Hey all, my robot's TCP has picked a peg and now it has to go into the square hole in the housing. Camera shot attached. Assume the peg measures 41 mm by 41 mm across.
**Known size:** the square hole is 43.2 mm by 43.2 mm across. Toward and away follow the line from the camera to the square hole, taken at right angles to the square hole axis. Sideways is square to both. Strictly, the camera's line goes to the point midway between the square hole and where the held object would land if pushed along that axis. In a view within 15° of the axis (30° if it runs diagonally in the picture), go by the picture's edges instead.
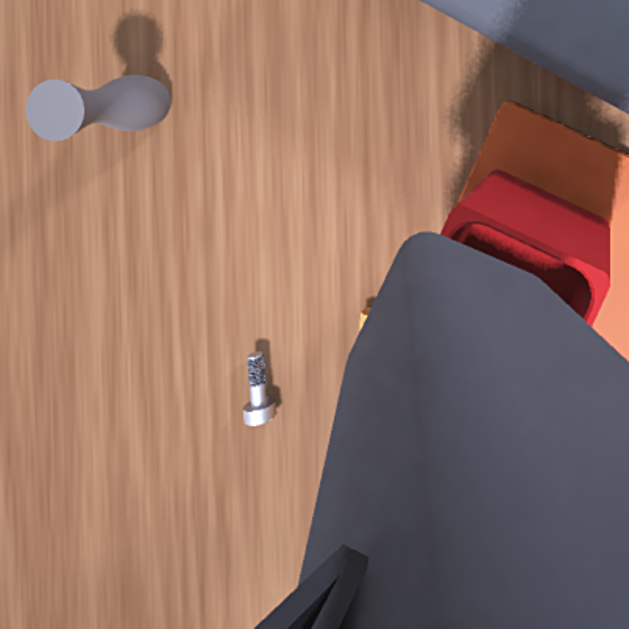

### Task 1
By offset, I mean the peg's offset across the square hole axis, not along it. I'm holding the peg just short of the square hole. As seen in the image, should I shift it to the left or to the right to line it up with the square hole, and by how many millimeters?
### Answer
To the right, 10 mm
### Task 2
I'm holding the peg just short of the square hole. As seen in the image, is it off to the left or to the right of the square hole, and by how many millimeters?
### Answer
To the left, 10 mm
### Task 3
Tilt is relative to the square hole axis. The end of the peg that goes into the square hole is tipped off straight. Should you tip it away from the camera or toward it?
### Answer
toward
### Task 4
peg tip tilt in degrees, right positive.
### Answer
-13
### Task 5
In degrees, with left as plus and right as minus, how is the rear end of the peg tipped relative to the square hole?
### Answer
-13°
